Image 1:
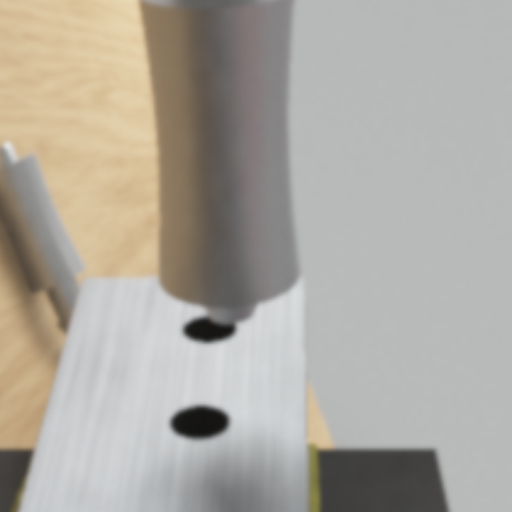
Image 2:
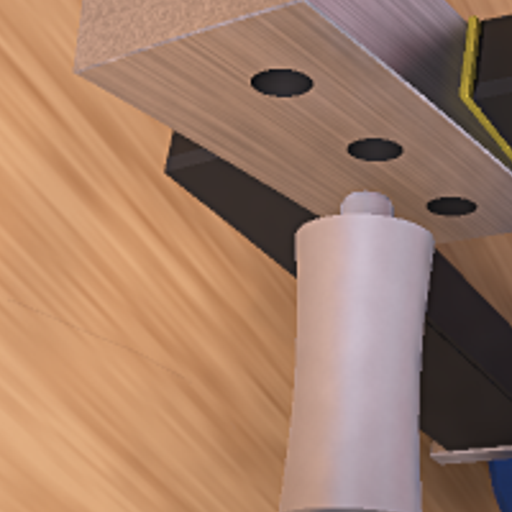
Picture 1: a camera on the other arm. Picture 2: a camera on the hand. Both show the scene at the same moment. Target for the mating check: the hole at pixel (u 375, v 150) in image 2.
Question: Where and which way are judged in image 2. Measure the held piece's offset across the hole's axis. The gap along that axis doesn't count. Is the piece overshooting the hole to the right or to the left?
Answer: left

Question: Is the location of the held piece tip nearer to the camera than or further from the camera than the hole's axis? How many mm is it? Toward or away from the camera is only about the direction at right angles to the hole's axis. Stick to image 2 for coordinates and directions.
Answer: 8 mm nearer

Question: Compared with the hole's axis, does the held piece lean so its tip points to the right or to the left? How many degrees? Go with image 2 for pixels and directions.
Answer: 1.2° right

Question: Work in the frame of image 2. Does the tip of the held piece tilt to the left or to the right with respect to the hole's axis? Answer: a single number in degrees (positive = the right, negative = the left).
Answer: 1.2
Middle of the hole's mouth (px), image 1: (200, 422)
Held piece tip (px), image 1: (231, 312)
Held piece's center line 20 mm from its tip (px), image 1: (223, 151)
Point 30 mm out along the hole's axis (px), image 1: (188, 182)
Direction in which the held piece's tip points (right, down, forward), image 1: [0.02, 0.80, 0.60]
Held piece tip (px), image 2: (367, 199)
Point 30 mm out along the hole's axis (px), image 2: (366, 377)
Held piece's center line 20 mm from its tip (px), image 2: (358, 361)
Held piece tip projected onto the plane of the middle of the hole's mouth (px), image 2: (371, 122)
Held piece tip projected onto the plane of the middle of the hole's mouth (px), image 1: (233, 387)

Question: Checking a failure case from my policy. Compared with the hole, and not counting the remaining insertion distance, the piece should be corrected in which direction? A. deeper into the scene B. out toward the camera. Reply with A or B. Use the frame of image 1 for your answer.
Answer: B
